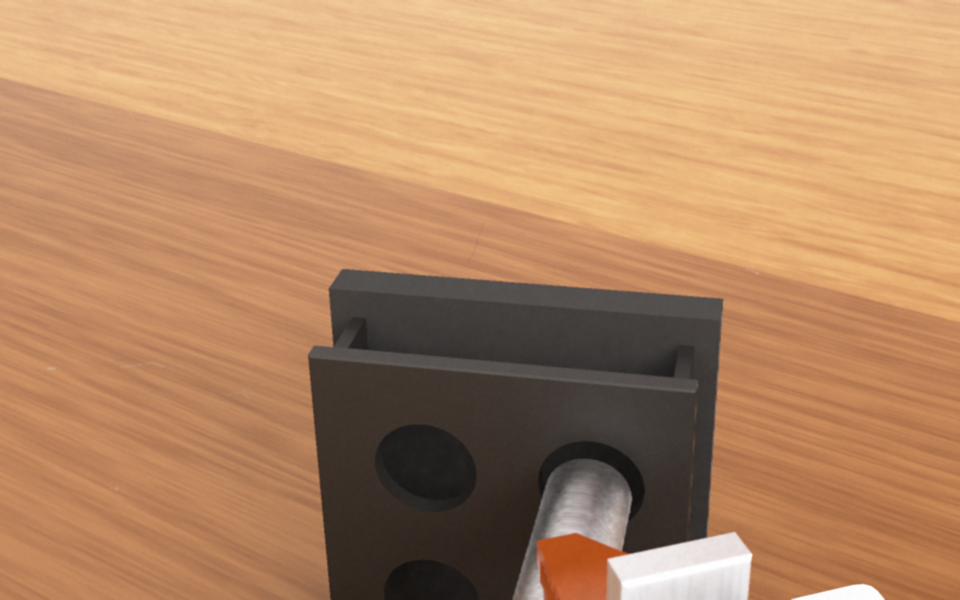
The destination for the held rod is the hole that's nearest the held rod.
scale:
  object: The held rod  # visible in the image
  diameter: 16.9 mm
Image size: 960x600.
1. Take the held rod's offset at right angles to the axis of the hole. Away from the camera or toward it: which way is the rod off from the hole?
toward
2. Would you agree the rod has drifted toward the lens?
Yes
